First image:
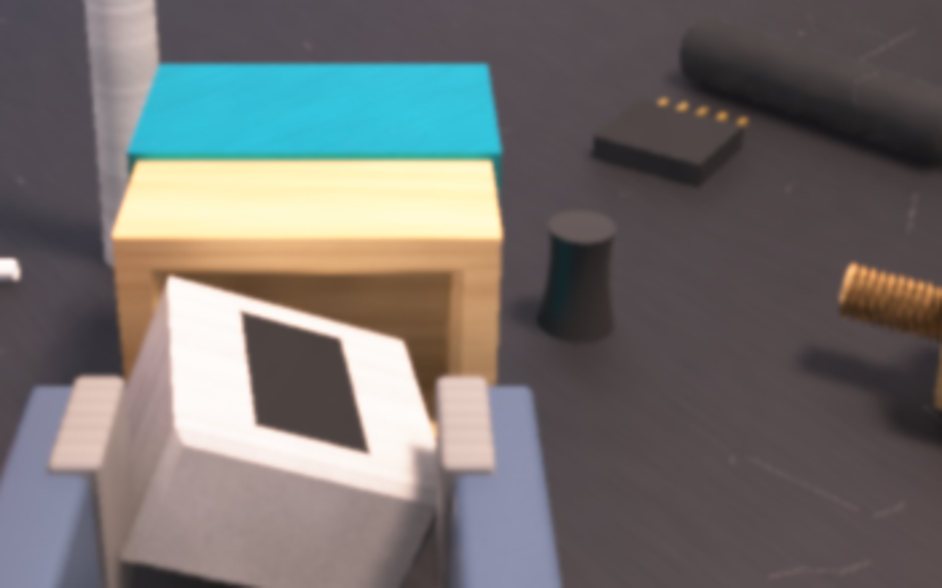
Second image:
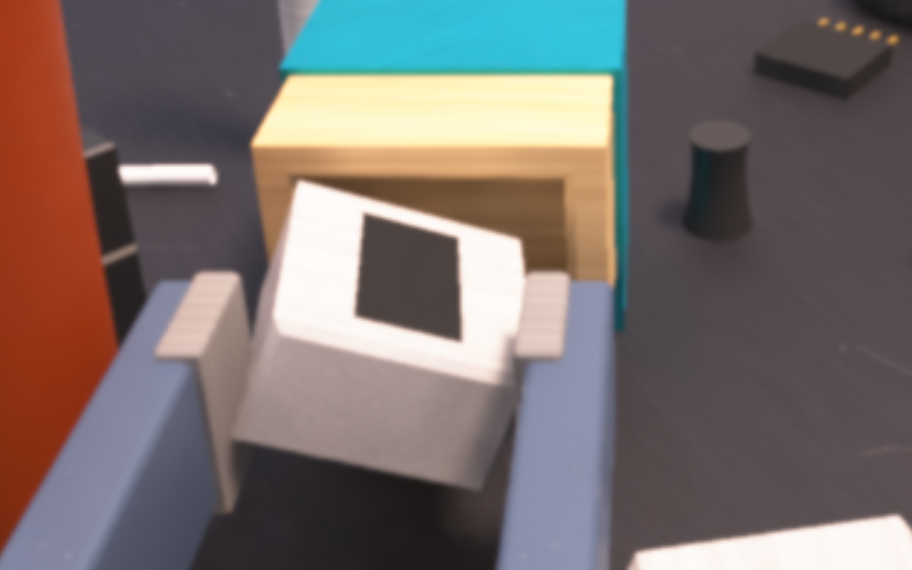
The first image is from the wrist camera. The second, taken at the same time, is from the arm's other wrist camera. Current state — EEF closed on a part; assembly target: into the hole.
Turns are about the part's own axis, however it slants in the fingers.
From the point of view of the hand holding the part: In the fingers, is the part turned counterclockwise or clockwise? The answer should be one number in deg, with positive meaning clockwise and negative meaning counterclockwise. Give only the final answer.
22
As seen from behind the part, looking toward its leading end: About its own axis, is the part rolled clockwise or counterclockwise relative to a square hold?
Clockwise
